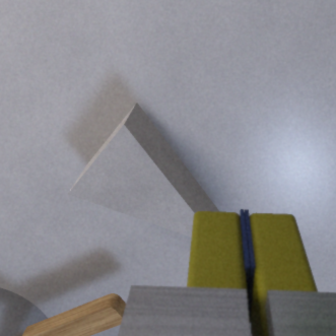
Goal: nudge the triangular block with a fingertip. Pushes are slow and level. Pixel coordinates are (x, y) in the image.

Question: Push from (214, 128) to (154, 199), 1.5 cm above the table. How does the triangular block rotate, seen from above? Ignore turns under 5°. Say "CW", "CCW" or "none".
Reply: CW
